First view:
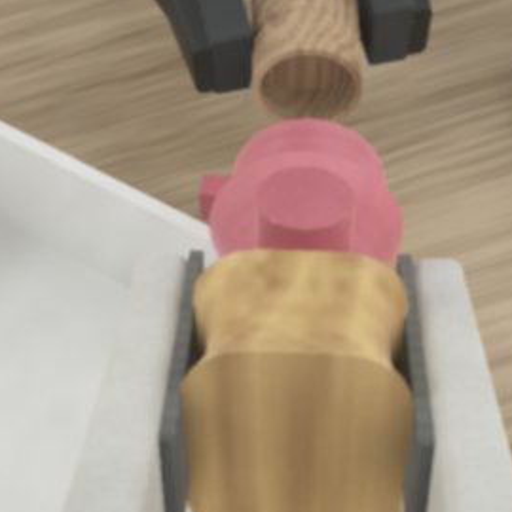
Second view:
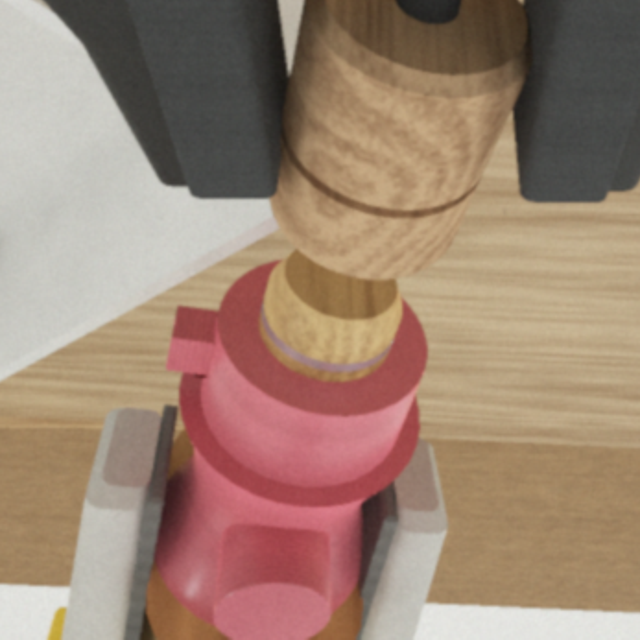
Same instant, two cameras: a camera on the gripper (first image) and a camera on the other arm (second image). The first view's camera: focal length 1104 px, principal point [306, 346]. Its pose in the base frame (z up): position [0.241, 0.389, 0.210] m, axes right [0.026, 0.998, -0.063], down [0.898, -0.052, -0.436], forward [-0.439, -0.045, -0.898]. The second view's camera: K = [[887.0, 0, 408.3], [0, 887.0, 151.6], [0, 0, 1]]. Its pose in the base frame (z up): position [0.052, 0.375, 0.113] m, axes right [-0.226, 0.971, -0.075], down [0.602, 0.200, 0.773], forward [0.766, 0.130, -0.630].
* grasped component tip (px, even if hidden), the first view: [309, 153]
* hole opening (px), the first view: [307, 90]
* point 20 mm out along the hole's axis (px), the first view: [309, 183]
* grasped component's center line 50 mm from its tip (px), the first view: [298, 382]
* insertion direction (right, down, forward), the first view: [-0.02, -0.86, 0.52]
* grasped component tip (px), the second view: [341, 278]
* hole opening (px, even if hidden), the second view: [365, 198]
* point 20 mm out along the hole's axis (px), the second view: [330, 311]
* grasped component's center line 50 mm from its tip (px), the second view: [255, 547]
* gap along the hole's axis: 13.7 mm
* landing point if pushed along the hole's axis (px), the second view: [367, 197]
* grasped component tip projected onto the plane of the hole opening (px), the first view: [308, 91]

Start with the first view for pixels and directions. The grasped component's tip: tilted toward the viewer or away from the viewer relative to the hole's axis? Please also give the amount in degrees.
away, 14°

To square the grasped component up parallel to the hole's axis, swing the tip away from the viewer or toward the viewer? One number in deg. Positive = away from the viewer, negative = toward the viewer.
-14

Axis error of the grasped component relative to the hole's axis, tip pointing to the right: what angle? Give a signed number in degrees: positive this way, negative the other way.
+3

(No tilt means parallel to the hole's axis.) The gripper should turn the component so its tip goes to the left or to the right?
So the tip goes to the left.

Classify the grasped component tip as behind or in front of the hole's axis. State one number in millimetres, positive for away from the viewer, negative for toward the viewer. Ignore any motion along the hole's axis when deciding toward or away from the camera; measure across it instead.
+0.2
